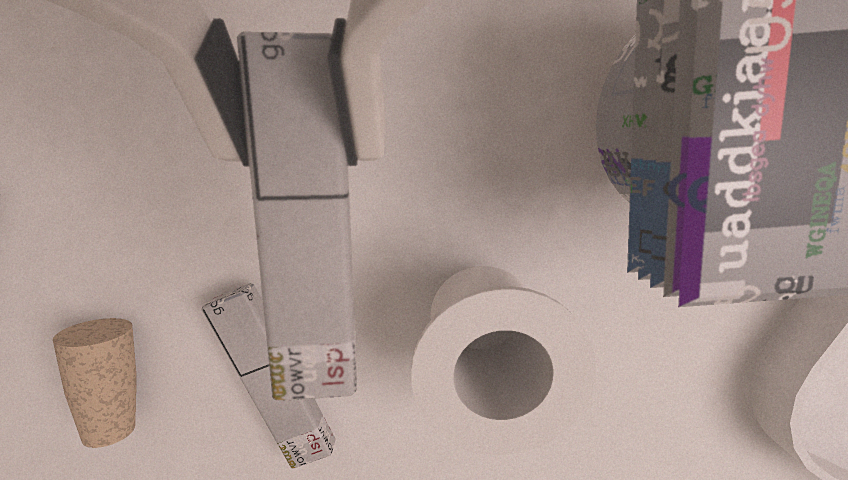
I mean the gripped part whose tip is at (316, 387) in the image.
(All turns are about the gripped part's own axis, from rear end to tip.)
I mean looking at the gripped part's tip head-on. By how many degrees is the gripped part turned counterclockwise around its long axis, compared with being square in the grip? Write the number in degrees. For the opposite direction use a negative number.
-6
